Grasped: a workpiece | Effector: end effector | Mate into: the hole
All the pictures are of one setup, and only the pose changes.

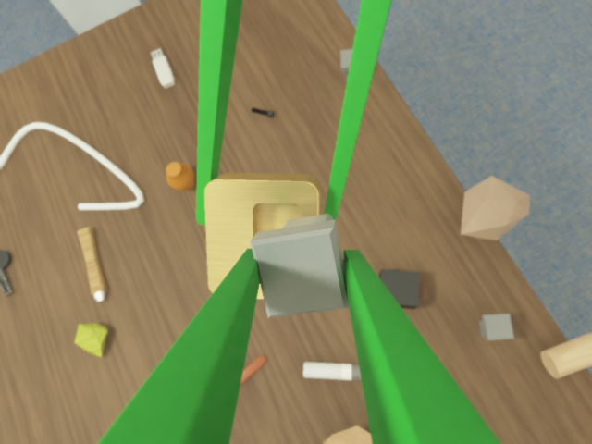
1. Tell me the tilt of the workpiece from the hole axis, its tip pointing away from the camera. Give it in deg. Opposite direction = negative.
-1.5
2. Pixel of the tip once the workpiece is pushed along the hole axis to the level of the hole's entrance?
x=314, y=230

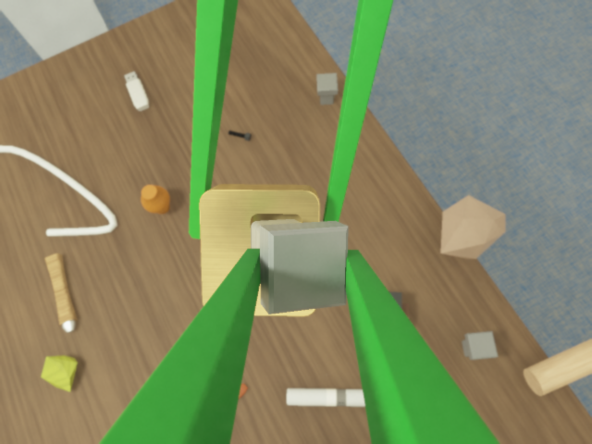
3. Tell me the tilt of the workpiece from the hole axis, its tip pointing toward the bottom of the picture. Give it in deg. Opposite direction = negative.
0.1
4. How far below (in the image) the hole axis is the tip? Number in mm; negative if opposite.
0.0
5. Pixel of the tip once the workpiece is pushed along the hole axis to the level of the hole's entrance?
x=276, y=239

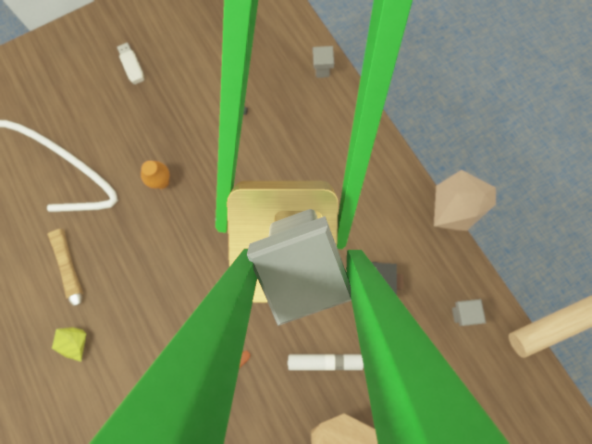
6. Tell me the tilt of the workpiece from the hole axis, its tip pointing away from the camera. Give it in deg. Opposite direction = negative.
-2.1
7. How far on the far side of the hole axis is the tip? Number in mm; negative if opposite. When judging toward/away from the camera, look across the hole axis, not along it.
-4.4
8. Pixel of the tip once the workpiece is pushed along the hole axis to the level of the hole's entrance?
x=298, y=221

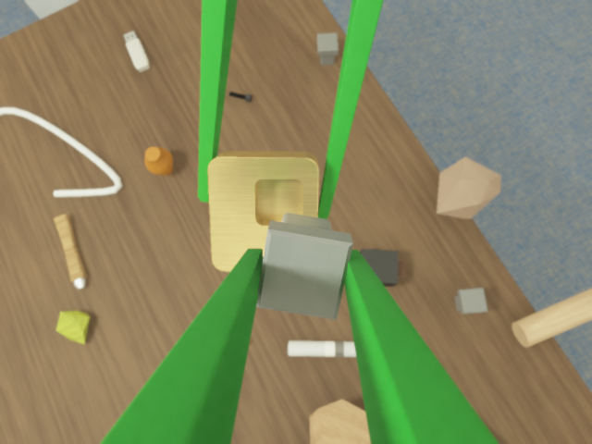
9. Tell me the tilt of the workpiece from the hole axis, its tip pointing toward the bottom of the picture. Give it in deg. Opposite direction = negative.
0.0
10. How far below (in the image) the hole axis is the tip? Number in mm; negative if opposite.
6.1
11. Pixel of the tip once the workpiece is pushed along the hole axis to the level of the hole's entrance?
x=303, y=220

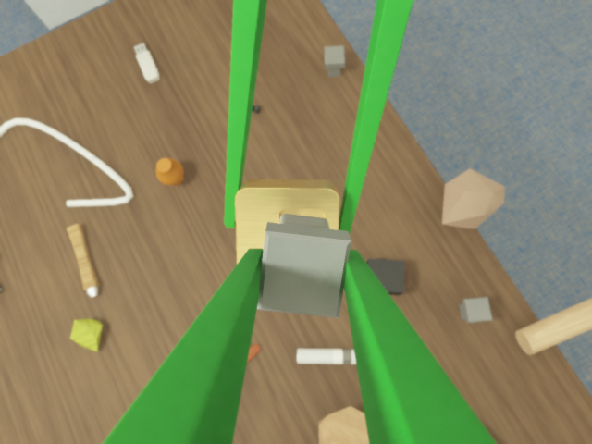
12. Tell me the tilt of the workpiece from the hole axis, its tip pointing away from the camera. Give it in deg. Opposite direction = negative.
0.0
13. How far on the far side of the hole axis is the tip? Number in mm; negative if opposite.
-5.5
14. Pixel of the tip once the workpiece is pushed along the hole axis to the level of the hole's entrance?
x=302, y=215

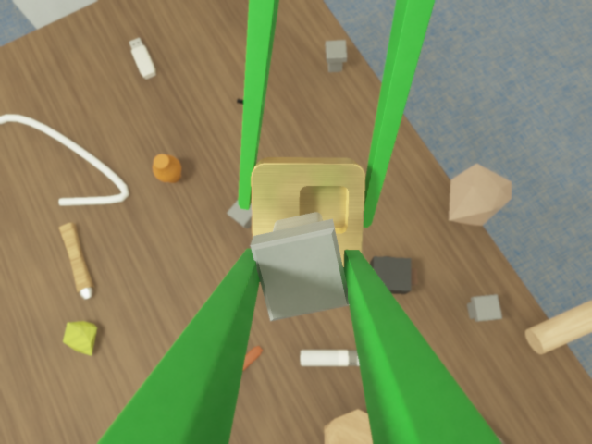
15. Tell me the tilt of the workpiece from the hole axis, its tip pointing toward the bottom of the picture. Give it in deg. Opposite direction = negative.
-0.9
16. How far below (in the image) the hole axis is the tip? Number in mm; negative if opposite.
5.0
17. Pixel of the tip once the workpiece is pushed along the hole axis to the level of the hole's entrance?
x=301, y=224
